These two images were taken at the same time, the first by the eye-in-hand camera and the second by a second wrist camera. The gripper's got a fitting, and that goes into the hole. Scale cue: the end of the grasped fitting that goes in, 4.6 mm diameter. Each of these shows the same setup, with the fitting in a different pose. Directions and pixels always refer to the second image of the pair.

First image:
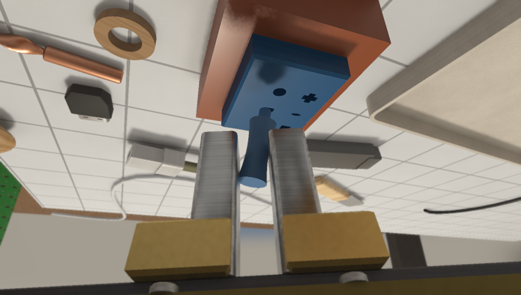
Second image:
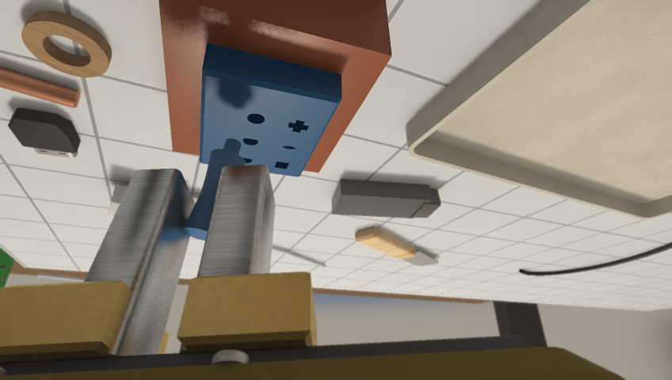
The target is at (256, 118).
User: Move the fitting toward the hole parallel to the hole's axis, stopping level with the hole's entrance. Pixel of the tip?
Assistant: (236, 118)

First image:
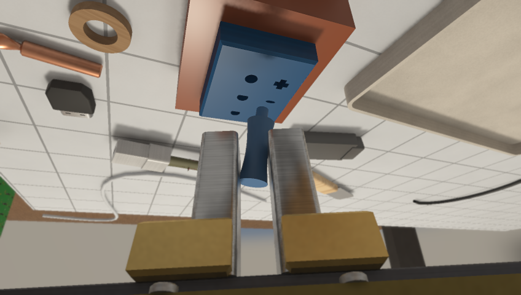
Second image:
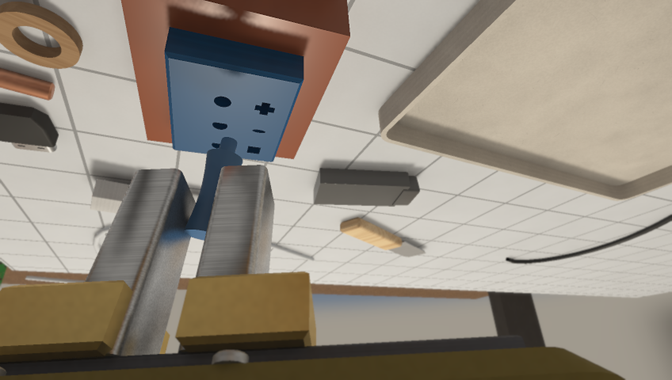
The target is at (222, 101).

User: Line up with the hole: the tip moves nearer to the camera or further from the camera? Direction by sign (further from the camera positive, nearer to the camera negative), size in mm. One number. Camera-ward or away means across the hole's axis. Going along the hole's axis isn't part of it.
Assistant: 2.5

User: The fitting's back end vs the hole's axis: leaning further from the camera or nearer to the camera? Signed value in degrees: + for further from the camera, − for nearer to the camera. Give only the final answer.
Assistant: 5

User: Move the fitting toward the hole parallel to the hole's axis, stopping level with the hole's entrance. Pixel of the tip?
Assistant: (233, 98)

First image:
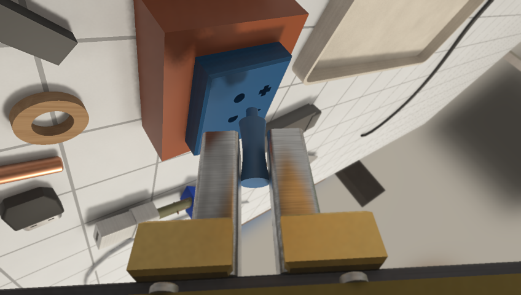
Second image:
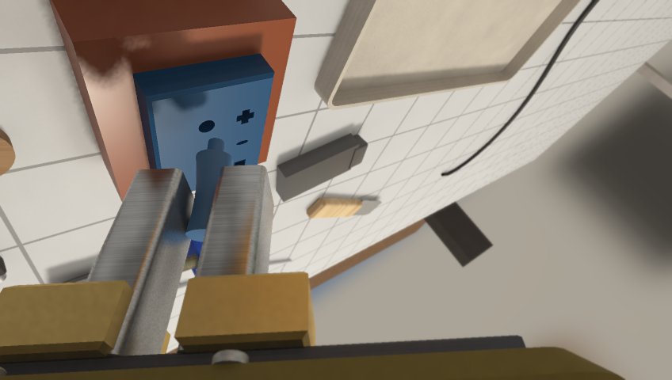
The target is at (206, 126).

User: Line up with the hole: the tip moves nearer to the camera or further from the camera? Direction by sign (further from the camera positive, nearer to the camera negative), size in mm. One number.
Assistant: 3.9

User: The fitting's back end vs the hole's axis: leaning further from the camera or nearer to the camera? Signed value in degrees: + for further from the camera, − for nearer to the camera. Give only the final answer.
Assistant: -3

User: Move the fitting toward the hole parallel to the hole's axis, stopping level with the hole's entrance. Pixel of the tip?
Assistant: (202, 119)

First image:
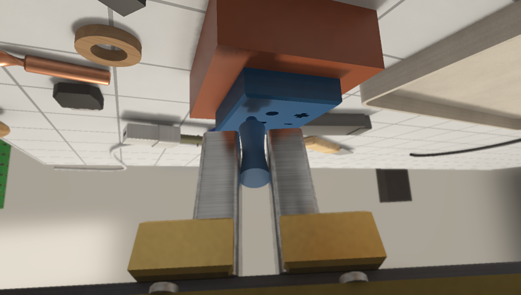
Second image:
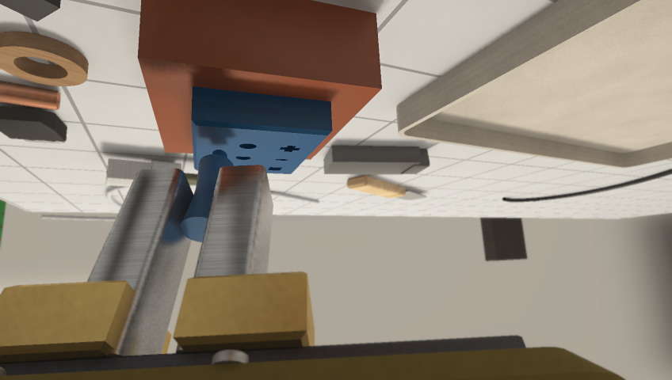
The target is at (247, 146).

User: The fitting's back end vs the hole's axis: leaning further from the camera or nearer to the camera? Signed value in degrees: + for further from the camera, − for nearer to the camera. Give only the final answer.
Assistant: -33

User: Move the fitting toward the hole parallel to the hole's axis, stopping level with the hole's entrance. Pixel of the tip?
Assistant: (219, 146)
